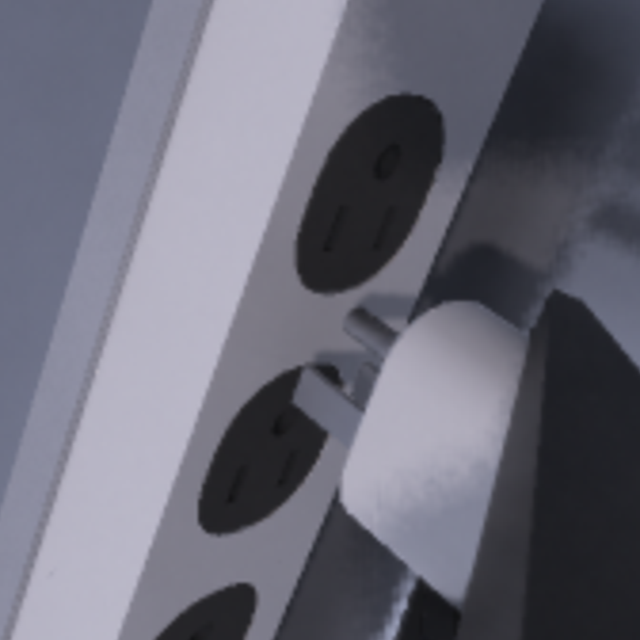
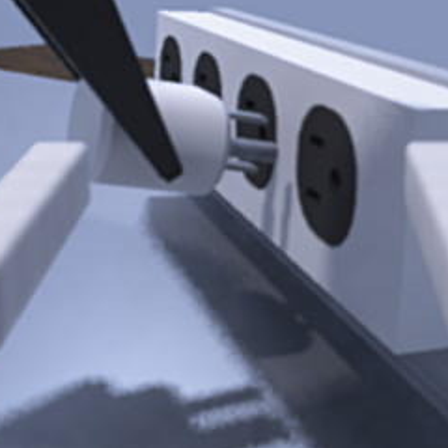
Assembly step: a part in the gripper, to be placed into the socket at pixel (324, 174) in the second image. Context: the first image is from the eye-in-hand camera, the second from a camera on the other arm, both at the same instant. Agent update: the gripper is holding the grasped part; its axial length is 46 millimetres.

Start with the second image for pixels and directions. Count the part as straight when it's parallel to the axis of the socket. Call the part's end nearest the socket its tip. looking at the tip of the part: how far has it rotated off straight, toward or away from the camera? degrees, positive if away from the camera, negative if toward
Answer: +3.8°

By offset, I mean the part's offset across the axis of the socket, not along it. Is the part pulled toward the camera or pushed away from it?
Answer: pushed

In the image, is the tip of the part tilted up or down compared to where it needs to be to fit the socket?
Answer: down

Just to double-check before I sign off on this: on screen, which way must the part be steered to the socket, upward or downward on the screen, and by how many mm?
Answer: Downward, 6.7 mm

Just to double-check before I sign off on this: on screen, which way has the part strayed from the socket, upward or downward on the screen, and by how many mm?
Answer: Upward, 6.7 mm

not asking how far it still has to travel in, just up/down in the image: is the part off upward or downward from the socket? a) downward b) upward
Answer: b
